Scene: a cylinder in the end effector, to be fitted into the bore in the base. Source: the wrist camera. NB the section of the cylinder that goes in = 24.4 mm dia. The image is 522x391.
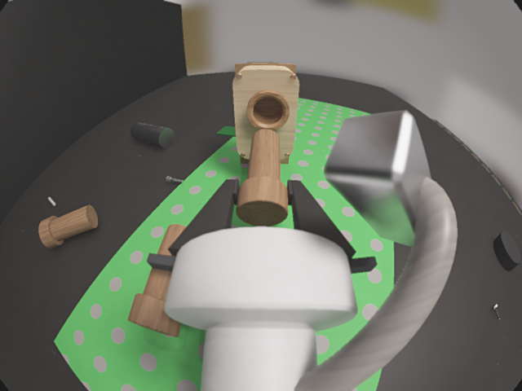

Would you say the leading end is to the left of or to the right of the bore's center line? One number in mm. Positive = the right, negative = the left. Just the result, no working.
-3.2
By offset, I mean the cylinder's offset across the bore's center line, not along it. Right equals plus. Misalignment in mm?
-3.2 mm
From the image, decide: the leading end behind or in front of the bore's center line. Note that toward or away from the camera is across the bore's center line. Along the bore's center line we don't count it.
Behind
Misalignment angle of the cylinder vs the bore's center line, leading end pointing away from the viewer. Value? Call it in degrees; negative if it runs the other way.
-10.6
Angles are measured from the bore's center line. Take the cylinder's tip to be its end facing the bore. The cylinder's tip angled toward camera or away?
toward
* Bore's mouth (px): (268, 112)
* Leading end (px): (265, 140)
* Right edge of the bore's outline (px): (283, 111)
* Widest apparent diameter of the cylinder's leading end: 28 px
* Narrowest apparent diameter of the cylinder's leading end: 22 px
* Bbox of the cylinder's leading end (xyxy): [251, 129, 279, 150]
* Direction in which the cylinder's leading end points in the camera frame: [0.05, -0.81, 0.59]
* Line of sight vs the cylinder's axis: 37.9 degrees
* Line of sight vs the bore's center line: 19.0 degrees
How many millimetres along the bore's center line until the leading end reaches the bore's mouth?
Can't tell exactly at this size: roughly 0 to 6 mm. A closer look would help.
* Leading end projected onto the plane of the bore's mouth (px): (265, 138)
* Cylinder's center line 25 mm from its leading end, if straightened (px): (266, 154)
